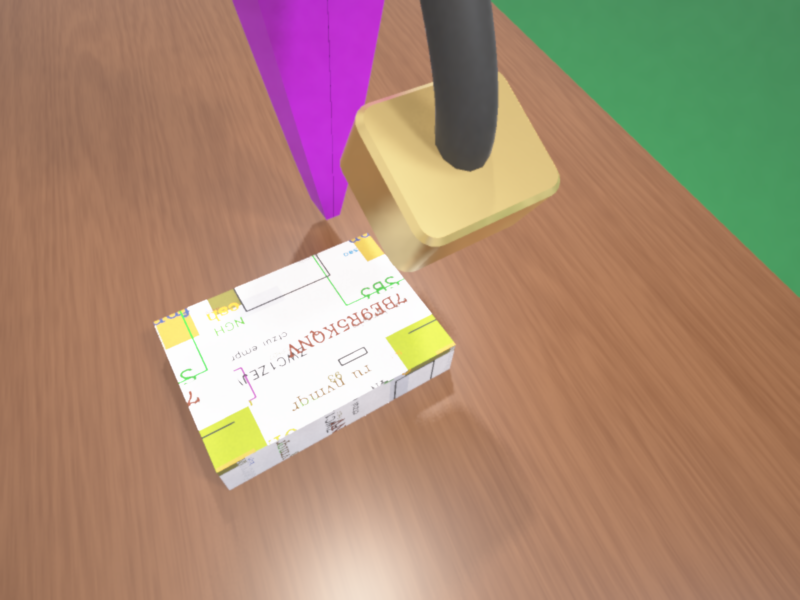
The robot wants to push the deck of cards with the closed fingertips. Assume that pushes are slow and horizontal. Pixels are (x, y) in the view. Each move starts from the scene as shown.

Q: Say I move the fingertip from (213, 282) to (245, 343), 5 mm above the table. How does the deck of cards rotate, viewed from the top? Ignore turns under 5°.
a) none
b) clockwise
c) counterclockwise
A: c

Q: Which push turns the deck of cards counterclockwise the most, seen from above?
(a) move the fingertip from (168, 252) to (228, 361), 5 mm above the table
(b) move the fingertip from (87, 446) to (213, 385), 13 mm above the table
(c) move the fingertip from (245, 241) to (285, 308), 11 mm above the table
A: (a)

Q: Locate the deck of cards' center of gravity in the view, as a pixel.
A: (306, 346)

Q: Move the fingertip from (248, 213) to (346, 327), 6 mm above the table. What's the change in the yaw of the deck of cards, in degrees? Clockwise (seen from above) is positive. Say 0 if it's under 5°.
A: 26

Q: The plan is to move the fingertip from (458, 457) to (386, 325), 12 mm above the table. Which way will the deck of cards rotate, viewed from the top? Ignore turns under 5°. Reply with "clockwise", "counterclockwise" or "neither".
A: counterclockwise

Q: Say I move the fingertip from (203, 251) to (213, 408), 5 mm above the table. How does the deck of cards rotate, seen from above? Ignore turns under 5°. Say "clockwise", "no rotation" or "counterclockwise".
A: counterclockwise
